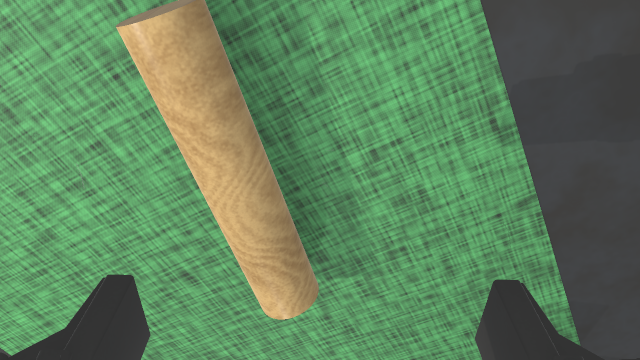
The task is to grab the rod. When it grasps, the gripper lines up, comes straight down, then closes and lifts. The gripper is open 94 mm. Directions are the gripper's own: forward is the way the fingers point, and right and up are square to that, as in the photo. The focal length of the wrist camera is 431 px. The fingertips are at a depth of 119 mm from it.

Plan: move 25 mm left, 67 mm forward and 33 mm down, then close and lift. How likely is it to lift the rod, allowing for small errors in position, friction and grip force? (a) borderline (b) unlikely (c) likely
b

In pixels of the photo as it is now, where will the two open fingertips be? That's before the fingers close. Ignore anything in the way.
[152, 239] and [362, 242]

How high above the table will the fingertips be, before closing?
27 mm

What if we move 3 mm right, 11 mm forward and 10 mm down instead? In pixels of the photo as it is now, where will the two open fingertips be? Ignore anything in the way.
[171, 300] and [472, 304]

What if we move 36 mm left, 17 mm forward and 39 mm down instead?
[79, 342] and [342, 345]

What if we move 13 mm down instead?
[152, 337] and [472, 341]
